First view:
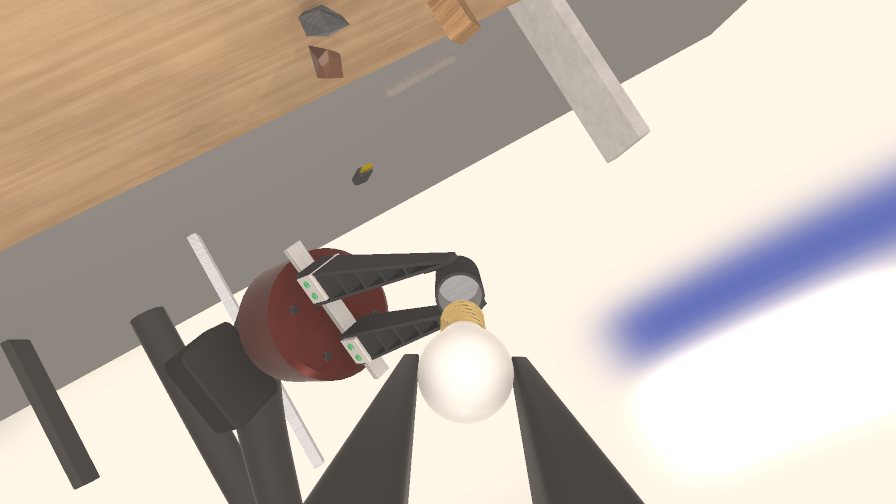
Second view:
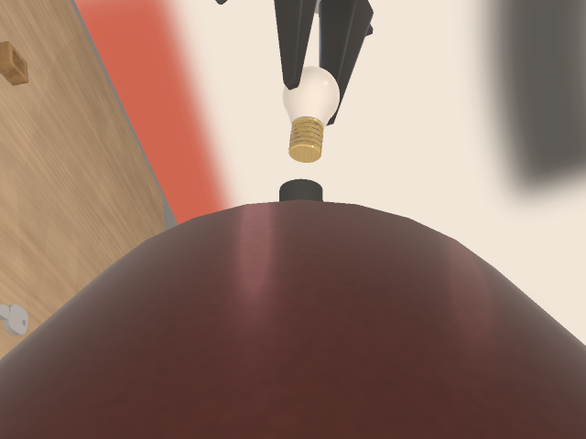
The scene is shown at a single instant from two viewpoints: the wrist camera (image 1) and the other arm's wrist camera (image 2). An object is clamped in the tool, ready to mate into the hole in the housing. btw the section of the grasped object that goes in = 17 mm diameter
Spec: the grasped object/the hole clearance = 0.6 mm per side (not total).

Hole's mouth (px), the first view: (460, 296)
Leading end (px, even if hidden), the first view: (462, 318)
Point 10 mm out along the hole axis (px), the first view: (461, 304)
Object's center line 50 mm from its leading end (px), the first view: (467, 400)
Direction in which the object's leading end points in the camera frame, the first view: [0.00, -0.37, 0.93]
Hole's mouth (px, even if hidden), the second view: (301, 190)
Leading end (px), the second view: (304, 154)
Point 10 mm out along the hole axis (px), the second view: (301, 173)
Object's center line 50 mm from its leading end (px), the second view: (313, 76)
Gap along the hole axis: 20 mm
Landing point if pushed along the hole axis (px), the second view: (304, 189)
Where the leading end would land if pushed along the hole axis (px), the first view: (460, 300)
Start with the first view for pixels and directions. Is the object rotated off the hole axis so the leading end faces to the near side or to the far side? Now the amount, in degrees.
Near side, 7 degrees
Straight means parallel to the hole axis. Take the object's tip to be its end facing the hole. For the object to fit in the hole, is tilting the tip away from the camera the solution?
Yes
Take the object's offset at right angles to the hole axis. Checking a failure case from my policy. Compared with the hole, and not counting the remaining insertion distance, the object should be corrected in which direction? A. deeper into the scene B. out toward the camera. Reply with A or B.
B
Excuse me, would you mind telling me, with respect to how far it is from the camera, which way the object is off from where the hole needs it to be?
Too far from the camera
